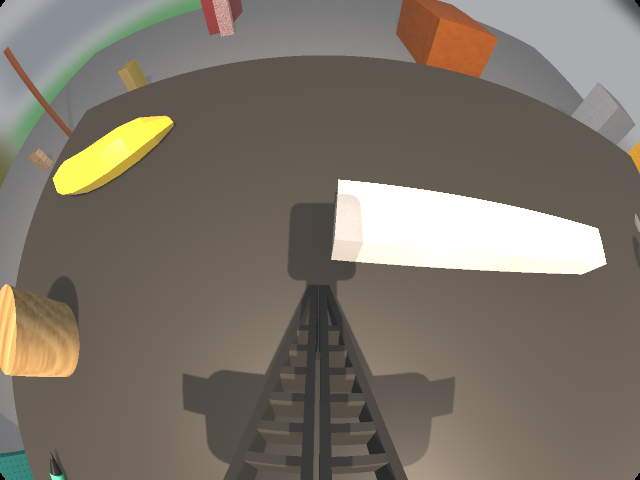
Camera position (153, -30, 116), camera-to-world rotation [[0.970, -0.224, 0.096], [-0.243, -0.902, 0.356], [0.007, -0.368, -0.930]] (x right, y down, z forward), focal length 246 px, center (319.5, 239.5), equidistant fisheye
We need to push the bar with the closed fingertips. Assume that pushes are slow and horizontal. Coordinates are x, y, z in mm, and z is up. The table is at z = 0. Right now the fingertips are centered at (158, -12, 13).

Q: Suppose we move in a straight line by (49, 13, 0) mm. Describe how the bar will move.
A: It slides, and turns clockwise by about 5° (seen from above).
